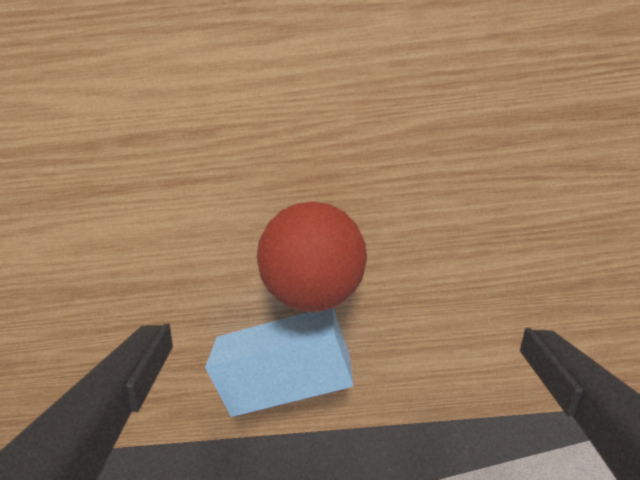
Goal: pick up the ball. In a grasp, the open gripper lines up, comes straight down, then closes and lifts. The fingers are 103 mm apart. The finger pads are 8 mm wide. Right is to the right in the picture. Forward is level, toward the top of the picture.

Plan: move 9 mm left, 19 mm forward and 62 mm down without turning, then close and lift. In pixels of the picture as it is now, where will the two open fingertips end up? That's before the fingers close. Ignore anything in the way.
(194, 208) and (439, 212)

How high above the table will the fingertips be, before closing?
30 mm

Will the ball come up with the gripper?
No
